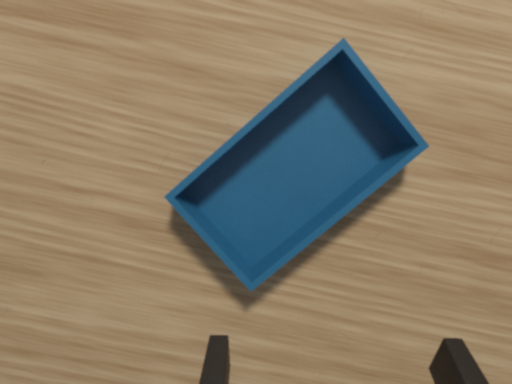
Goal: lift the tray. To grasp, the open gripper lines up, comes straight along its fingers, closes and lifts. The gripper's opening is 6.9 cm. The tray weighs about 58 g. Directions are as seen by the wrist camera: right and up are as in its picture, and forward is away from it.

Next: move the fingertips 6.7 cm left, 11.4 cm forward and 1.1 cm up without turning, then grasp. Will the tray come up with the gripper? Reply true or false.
false
